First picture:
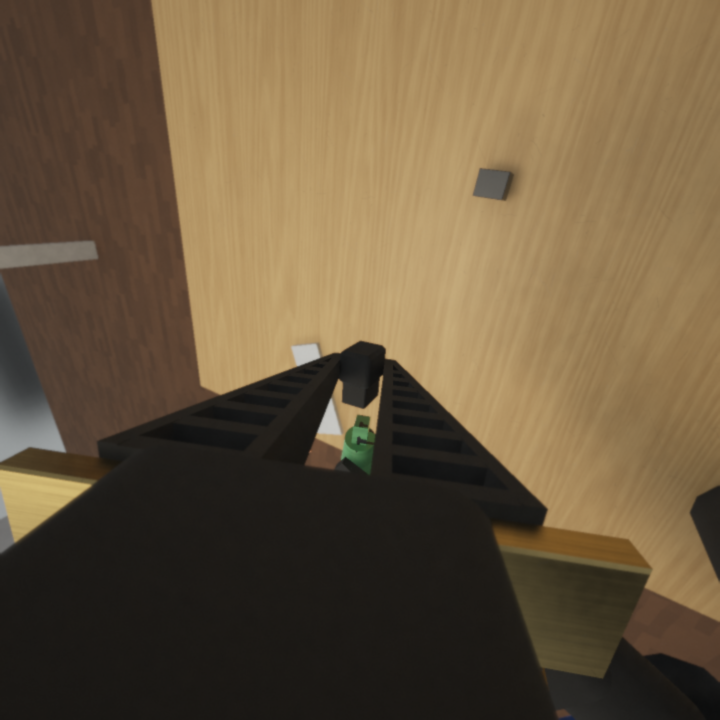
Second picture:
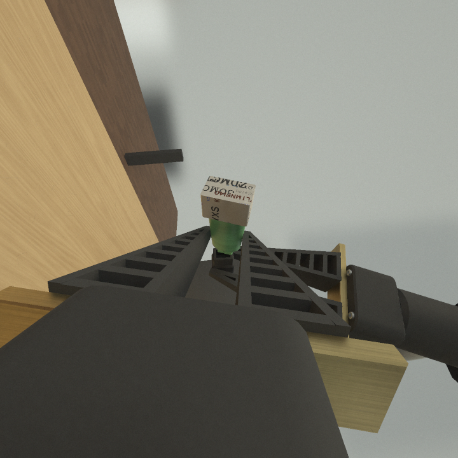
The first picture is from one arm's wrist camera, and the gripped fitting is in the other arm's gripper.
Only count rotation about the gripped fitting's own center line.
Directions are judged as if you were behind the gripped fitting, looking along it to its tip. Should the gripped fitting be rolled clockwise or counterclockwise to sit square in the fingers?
counterclockwise

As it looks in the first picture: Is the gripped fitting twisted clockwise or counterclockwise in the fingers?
counterclockwise

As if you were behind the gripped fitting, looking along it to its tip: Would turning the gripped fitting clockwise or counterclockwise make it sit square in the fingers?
counterclockwise
